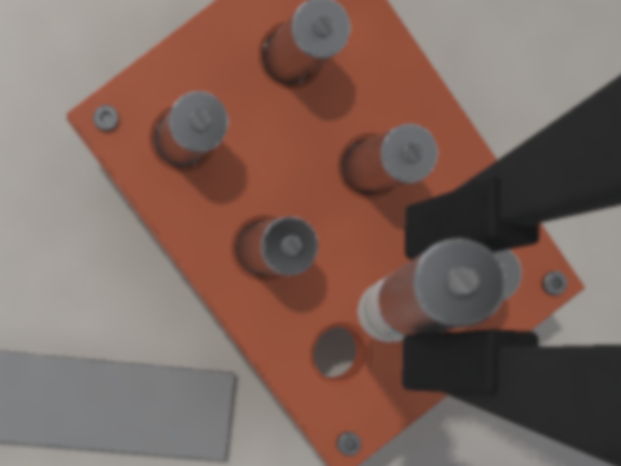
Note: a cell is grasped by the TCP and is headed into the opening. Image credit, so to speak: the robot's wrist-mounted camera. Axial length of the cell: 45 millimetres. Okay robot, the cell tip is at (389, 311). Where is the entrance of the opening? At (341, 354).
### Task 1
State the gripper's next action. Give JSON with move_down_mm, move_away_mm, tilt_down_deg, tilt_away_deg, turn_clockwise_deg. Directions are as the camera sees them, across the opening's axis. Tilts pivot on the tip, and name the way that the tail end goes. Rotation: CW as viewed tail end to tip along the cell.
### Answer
{"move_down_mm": 9.8, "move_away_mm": 3.4, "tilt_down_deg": 5, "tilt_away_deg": 14, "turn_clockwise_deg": 0}
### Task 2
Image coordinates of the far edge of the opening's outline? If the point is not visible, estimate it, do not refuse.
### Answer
(367, 360)
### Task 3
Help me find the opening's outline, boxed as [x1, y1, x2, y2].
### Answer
[315, 327, 368, 381]
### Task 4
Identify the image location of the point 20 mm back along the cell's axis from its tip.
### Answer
(414, 300)
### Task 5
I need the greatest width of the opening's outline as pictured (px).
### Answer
55
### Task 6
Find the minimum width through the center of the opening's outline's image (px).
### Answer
53
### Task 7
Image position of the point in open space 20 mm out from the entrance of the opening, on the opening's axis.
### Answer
(380, 366)
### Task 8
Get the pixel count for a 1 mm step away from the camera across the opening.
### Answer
4.7
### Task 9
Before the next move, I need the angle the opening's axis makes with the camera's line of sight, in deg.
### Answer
21
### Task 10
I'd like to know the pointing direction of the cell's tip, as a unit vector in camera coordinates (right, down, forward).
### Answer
[0.14, 0.06, 0.99]
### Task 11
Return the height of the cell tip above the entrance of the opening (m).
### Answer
0.026
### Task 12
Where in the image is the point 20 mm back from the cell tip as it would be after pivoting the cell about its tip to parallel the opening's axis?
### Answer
(444, 319)
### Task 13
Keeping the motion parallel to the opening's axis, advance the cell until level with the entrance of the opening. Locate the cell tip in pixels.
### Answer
(337, 304)
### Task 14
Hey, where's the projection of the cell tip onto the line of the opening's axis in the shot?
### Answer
(394, 370)
